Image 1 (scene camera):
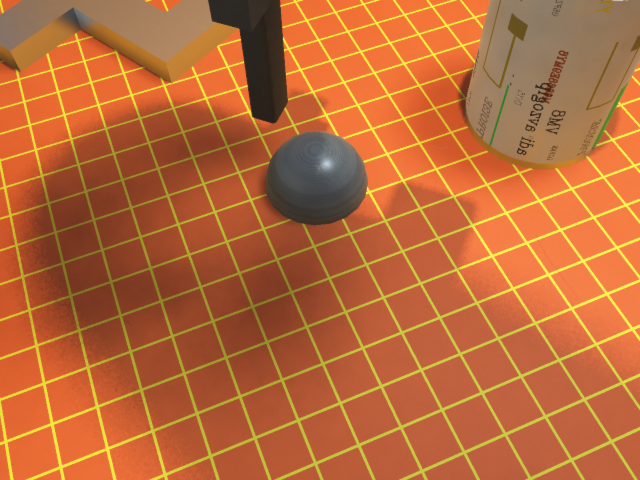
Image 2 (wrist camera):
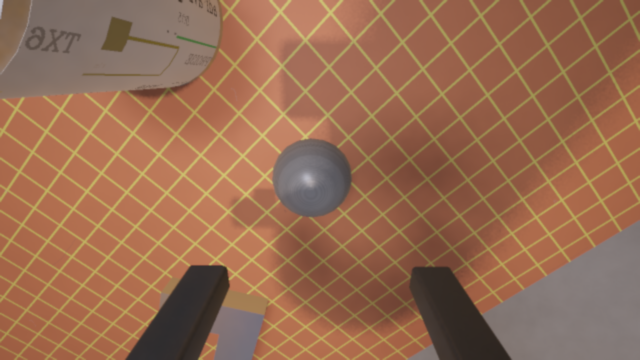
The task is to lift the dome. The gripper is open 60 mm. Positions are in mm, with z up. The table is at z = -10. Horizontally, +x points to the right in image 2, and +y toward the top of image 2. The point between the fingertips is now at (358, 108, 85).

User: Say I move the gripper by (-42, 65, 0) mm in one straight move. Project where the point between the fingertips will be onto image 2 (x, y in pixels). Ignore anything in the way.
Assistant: (148, 63)

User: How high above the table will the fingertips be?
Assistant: 95 mm

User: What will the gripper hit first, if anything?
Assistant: The can
